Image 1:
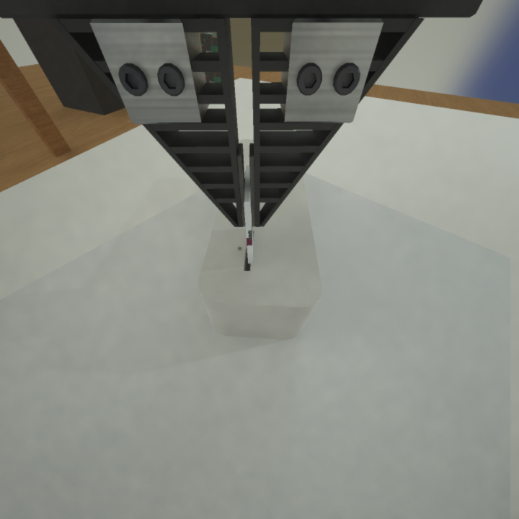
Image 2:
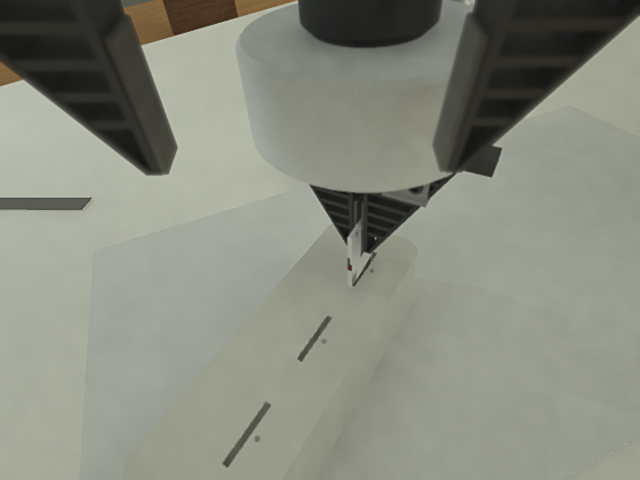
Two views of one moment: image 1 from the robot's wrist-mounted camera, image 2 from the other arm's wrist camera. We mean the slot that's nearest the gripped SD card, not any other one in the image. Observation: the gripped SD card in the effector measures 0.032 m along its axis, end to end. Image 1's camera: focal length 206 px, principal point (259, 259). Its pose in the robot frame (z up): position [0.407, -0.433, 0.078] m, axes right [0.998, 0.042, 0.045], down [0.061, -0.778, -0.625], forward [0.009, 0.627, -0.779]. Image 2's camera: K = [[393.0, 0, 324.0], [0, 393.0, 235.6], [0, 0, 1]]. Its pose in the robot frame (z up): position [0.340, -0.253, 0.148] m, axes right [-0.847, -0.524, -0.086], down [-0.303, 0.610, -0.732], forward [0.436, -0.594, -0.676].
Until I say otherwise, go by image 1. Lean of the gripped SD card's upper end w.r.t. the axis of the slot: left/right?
left

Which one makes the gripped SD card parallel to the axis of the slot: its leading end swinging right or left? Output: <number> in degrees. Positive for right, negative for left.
-3

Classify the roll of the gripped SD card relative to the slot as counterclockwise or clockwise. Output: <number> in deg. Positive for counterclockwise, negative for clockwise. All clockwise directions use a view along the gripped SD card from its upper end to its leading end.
+4

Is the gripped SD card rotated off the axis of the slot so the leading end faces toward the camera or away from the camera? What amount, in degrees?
0°

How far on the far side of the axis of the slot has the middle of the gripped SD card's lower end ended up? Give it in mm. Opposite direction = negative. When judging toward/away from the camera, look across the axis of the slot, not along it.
+3

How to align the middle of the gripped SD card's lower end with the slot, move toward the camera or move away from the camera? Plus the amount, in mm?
toward, 3 mm

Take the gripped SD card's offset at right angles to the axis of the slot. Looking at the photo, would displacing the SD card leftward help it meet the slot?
Yes

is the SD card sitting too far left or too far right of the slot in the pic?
too far right
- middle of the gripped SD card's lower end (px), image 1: (250, 243)
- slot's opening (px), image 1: (249, 249)
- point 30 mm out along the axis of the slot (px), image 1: (249, 193)
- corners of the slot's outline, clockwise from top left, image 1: (248, 231), (253, 231), (249, 270), (244, 270)
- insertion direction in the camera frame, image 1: [-0.05, 0.62, 0.78]
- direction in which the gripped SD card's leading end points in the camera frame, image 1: [0.00, 0.63, 0.78]
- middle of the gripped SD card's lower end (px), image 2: (360, 269)
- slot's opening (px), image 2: (363, 267)
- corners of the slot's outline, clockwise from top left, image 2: (372, 251), (377, 252), (354, 285), (349, 283)
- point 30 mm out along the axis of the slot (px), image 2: (362, 221)
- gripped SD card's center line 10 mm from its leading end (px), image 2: (360, 255)
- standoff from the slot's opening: 1 mm
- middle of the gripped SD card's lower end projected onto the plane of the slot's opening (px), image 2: (360, 271)
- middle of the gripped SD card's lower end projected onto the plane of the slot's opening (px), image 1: (250, 245)

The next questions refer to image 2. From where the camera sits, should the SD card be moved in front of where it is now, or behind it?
behind
